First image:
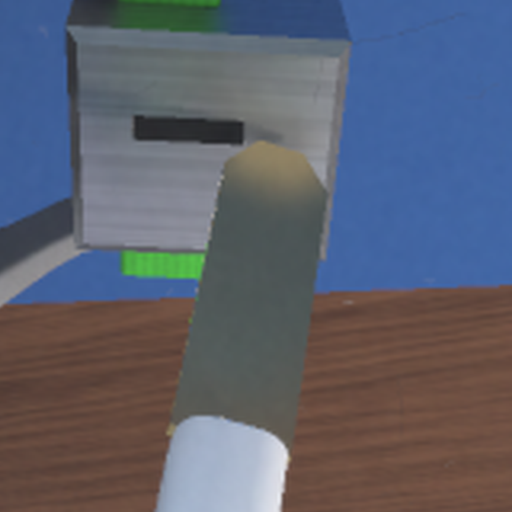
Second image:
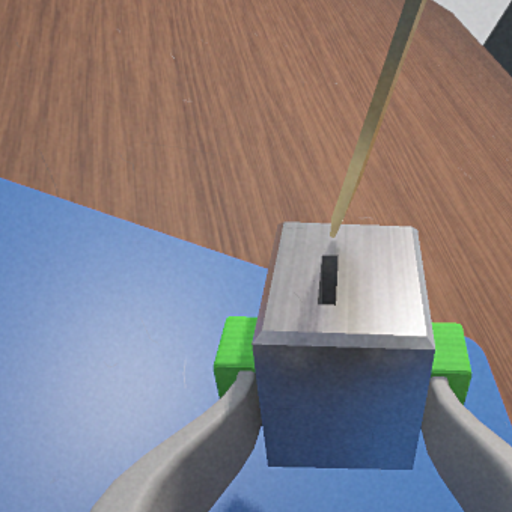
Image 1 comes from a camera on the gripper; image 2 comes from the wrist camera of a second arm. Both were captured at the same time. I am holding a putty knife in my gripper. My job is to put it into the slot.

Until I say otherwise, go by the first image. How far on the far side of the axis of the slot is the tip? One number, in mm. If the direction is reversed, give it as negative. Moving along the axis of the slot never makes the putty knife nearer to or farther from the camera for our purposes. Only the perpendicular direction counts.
+2.5
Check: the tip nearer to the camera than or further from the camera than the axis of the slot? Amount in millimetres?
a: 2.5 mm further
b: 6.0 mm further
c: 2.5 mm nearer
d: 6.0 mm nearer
a
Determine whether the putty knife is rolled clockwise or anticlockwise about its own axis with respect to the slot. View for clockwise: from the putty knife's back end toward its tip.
clockwise
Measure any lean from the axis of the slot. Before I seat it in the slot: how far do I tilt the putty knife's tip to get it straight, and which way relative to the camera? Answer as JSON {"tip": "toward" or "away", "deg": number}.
{"tip": "away", "deg": 15}
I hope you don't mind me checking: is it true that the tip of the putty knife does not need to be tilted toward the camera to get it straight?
Yes
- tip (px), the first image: (281, 150)
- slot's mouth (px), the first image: (188, 130)
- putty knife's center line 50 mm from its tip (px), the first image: (239, 384)
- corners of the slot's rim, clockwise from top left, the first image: (131, 115), (245, 121), (243, 145), (132, 139)
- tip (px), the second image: (336, 228)
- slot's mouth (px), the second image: (328, 278)
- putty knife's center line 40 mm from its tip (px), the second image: (402, 40)
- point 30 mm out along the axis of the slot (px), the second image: (328, 129)
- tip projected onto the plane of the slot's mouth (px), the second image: (335, 241)
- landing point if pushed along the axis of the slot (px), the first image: (280, 142)
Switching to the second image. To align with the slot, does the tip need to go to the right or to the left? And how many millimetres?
left, 1.5 mm
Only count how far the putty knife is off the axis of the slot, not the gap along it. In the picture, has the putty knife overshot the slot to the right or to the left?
It has overshot to the right.
